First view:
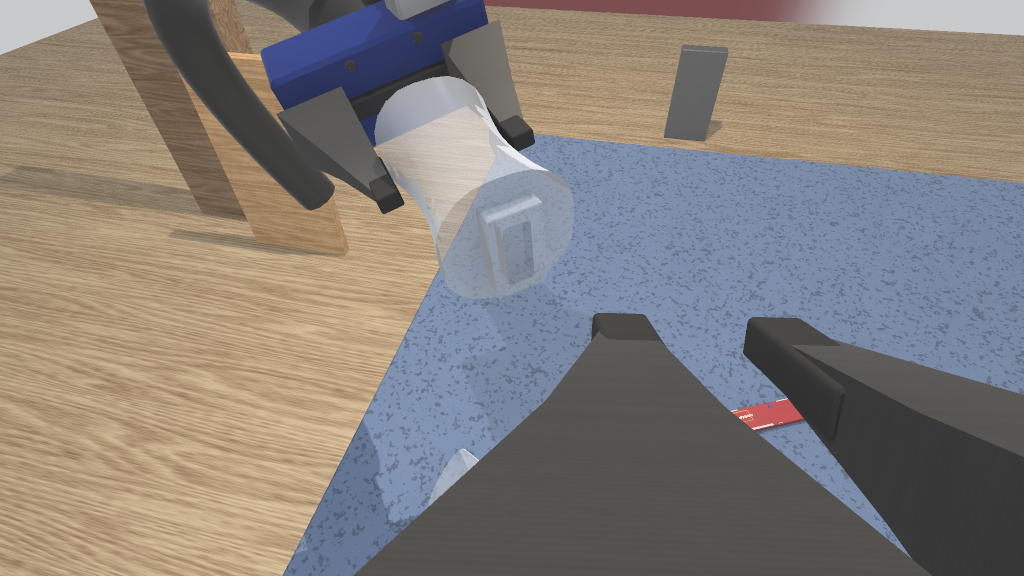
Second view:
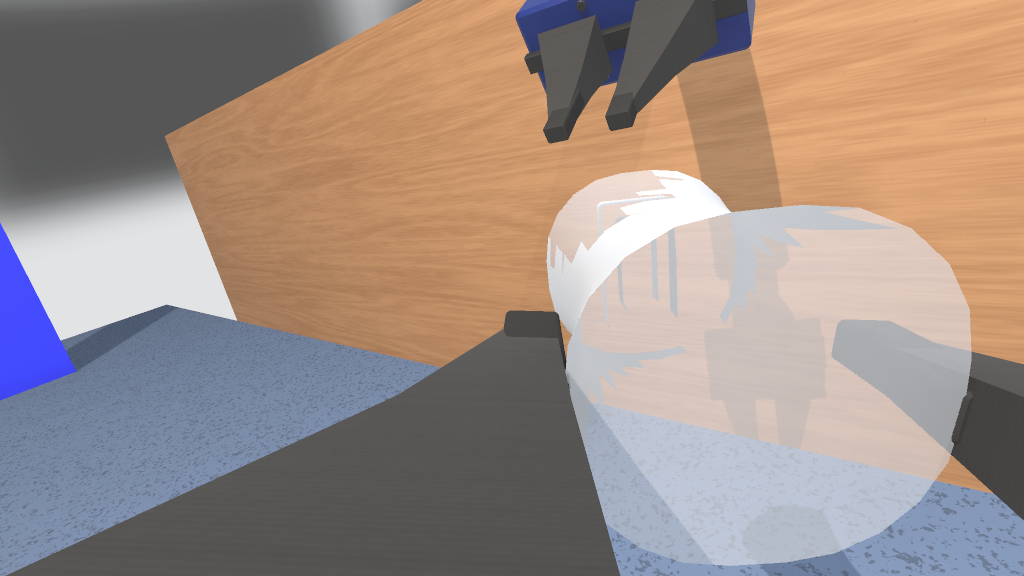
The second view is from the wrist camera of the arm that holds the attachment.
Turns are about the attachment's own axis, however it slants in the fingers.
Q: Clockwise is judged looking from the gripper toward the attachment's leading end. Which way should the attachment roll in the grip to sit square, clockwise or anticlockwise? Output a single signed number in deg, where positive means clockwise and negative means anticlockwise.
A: 7.3
